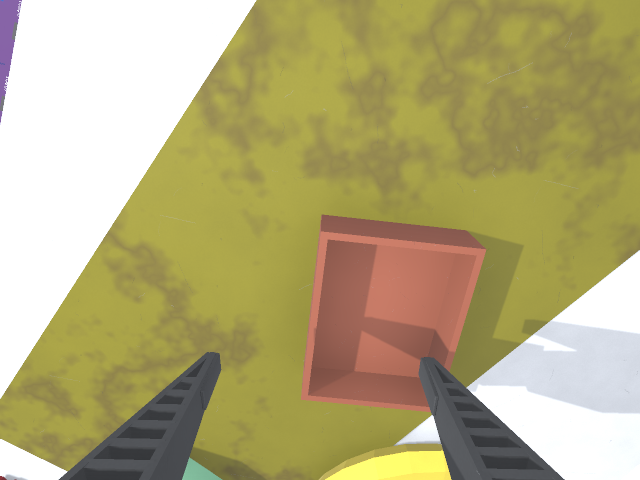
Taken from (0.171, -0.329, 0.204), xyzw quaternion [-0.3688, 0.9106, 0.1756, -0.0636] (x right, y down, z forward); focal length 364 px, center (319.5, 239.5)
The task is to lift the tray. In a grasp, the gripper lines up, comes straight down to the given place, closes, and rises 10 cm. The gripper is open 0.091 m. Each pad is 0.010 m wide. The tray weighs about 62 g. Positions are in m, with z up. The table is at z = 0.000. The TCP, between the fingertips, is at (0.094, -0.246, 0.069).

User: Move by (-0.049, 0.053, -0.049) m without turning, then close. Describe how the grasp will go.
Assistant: A finger hits the tray on the way in.

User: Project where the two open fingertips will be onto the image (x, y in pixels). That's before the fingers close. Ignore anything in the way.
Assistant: (249, 399) and (387, 402)

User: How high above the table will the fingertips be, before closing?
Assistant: 0.020 m
